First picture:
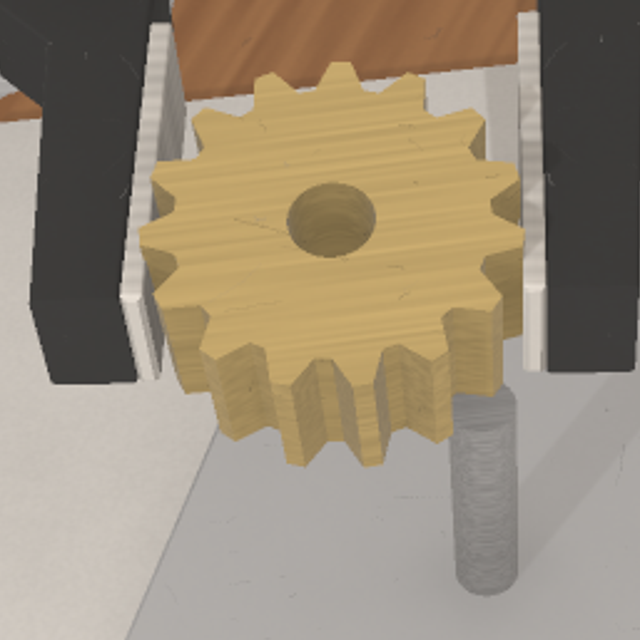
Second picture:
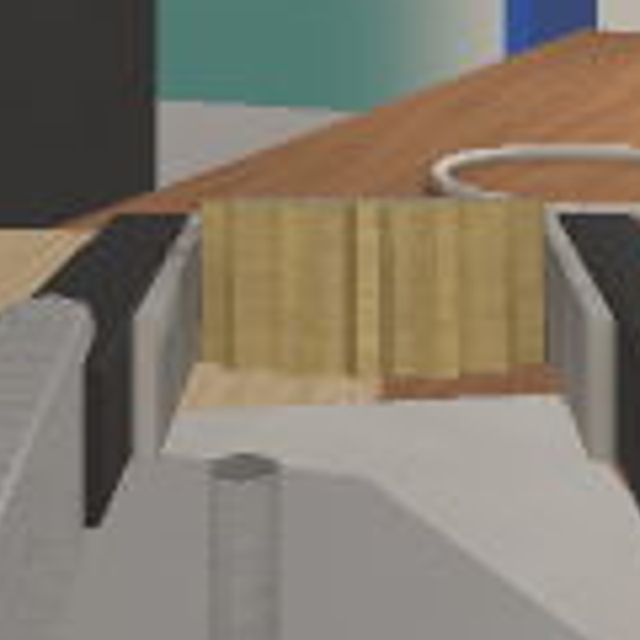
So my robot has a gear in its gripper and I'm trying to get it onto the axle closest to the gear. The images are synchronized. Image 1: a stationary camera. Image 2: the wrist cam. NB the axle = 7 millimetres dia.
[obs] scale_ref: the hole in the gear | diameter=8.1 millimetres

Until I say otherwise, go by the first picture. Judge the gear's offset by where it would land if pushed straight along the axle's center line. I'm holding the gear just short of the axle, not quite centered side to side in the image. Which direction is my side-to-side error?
Leftward.

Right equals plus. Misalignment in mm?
-12.9 mm

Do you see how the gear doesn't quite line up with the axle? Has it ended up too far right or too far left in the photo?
It's ended up too far left.

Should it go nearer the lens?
Yes

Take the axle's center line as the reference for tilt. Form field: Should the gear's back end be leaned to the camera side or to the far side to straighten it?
The back end should be leaned 11° to the far side.
